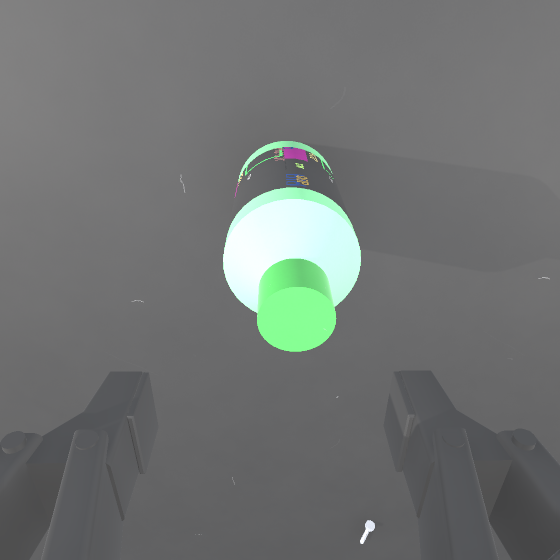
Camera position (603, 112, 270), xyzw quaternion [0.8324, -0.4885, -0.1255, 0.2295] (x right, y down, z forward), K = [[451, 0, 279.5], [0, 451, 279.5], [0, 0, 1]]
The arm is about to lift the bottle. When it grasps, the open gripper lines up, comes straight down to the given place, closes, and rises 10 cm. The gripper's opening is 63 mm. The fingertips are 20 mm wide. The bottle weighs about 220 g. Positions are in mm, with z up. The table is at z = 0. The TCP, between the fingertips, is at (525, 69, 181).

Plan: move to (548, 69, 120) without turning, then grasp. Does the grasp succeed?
No.
